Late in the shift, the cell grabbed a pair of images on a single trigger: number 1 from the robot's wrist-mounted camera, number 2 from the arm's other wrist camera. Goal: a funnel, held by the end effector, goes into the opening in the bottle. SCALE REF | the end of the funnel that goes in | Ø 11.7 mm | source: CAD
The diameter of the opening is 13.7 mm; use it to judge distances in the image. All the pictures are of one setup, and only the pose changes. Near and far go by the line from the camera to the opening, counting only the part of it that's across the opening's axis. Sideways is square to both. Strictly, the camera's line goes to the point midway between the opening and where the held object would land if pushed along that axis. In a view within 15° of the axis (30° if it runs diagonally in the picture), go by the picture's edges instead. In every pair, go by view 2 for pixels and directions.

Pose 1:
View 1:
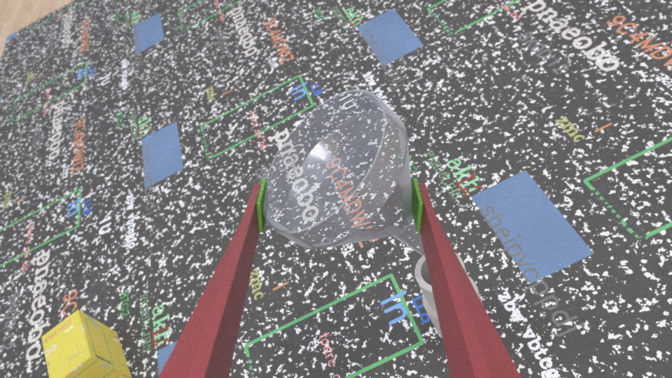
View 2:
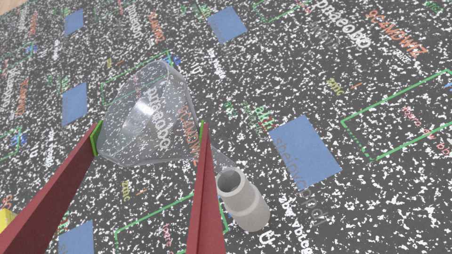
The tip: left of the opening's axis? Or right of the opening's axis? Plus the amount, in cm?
Right, 0.38 cm
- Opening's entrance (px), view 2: [229, 181]
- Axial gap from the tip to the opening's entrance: 0.58 cm

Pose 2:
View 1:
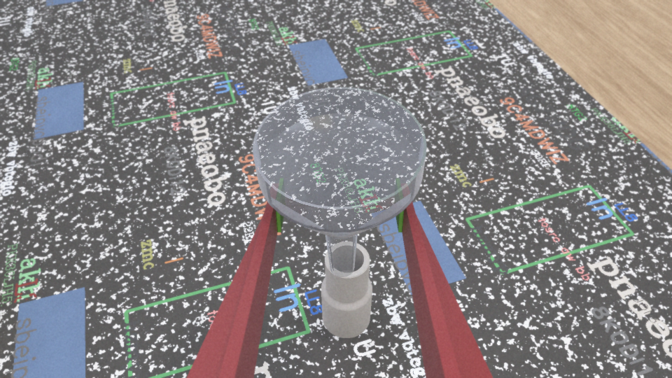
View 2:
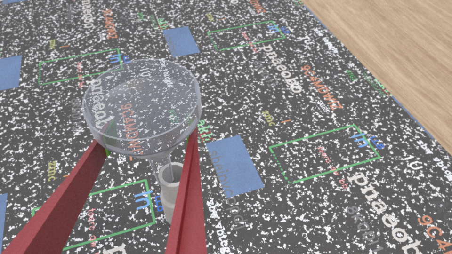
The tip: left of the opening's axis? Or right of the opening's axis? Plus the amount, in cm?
Left, 0.52 cm
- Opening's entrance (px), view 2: [173, 173]
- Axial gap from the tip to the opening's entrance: 1.07 cm

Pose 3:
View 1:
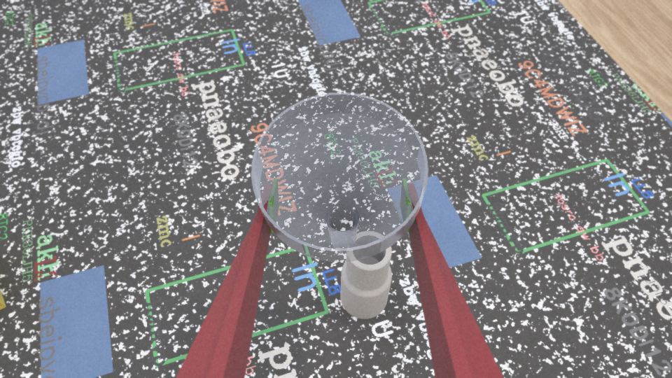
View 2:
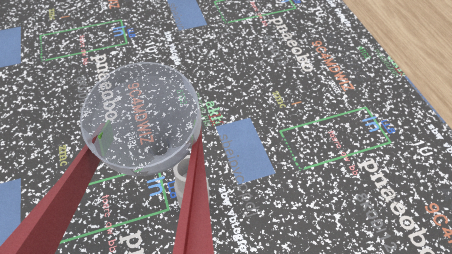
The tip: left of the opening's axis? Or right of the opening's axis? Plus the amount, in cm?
Left, 1.07 cm
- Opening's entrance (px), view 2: [188, 167]
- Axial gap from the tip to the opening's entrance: 0.99 cm

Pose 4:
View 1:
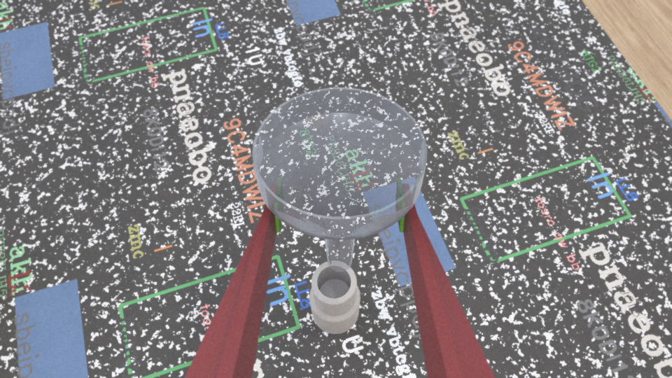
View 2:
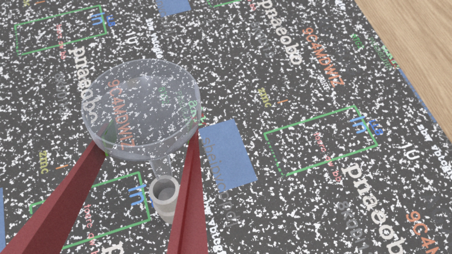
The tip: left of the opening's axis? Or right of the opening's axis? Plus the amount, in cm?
Right, 0.39 cm
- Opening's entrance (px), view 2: [164, 189]
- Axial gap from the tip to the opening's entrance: 1.51 cm

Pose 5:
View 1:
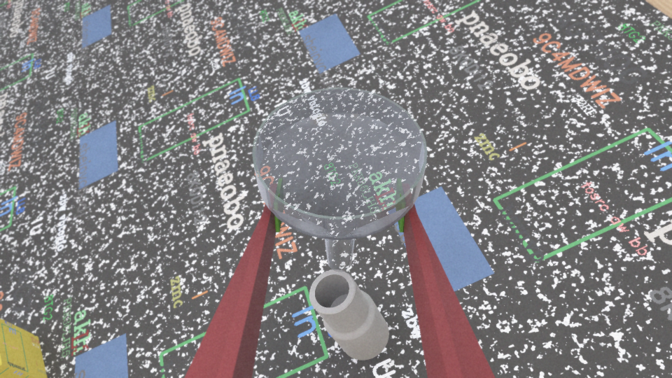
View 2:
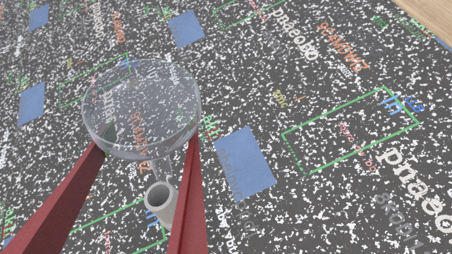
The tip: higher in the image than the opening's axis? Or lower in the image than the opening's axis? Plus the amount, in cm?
Higher, 1.01 cm
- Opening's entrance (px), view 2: [158, 195]
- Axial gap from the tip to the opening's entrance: 0.39 cm

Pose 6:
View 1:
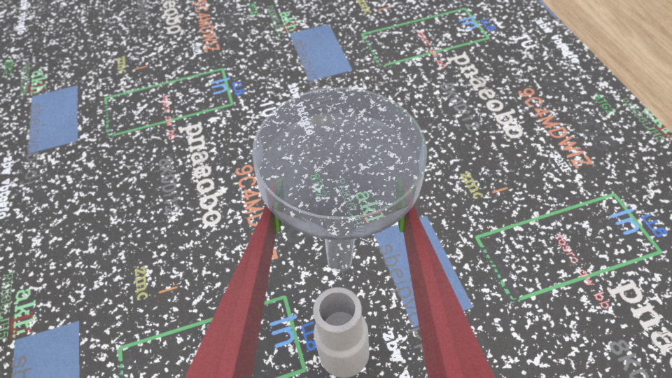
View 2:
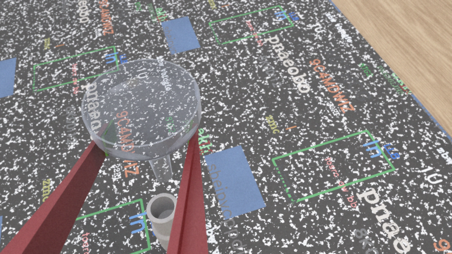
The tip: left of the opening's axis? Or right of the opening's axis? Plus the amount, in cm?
Right, 0.84 cm
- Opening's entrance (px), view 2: [162, 207]
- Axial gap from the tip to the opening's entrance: 1.01 cm
